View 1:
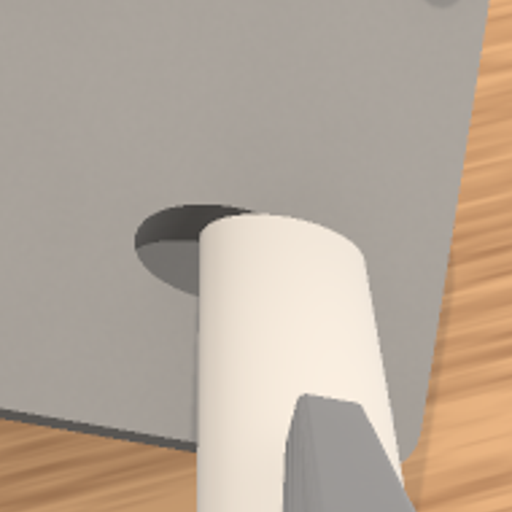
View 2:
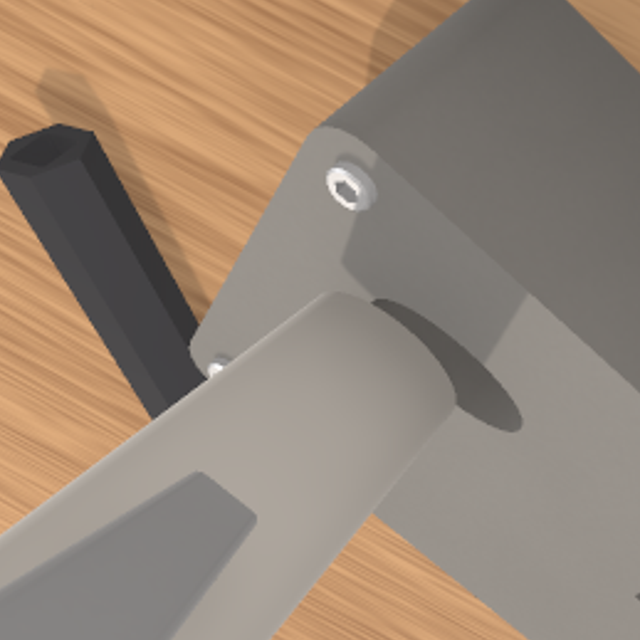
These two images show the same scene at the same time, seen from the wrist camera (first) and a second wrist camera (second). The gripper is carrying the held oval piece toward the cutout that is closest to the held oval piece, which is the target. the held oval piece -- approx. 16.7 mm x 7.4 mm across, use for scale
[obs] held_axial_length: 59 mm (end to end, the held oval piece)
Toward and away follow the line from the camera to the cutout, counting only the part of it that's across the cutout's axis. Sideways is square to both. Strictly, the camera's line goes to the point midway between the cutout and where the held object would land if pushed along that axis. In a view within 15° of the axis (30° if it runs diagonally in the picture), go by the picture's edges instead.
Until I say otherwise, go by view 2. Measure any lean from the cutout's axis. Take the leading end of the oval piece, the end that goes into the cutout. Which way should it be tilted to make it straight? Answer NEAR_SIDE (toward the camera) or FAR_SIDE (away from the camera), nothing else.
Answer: NEAR_SIDE

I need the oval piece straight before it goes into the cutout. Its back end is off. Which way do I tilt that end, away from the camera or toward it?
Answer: Away from the camera.

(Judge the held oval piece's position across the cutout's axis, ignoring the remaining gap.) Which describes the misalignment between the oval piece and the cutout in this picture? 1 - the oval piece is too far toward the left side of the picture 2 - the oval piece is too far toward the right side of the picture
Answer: 1

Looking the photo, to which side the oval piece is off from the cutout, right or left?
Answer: Left

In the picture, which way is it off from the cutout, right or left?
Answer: left
